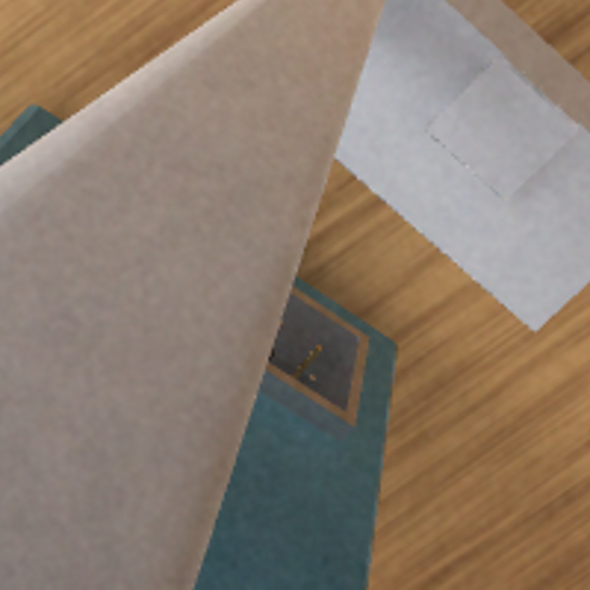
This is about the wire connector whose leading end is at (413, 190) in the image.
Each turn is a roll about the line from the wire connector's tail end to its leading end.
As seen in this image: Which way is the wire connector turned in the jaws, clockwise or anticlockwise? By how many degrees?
Clockwise, 4°
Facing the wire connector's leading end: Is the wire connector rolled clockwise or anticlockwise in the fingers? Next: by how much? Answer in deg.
Anticlockwise, 4°
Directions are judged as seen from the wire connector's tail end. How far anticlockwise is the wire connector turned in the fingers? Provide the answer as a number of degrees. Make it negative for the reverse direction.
-4
